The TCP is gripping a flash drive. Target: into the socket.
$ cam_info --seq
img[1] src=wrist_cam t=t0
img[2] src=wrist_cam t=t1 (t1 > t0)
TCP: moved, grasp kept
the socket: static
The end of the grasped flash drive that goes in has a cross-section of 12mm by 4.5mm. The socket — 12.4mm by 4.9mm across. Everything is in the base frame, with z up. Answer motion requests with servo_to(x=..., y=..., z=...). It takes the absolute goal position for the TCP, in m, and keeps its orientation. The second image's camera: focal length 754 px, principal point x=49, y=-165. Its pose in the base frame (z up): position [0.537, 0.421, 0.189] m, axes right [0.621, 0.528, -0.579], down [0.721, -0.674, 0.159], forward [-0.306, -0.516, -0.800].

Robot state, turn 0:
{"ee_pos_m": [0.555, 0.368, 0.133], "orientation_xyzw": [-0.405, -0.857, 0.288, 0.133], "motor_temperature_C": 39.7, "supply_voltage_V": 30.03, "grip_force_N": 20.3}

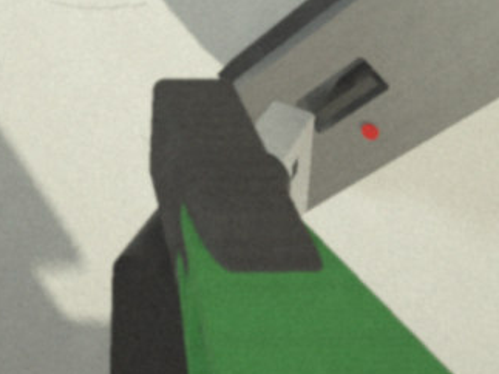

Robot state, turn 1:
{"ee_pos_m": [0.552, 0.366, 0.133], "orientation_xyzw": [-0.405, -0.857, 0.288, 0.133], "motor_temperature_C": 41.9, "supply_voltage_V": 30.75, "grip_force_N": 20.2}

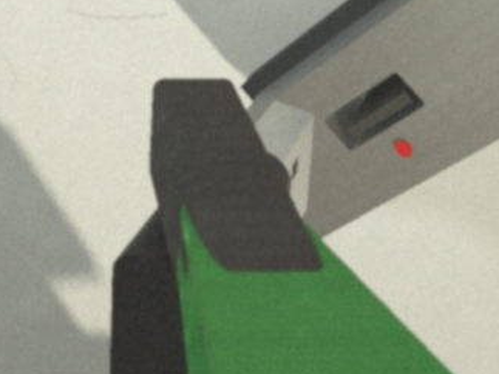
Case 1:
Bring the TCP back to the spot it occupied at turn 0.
servo_to(x=0.555, y=0.368, z=0.133)
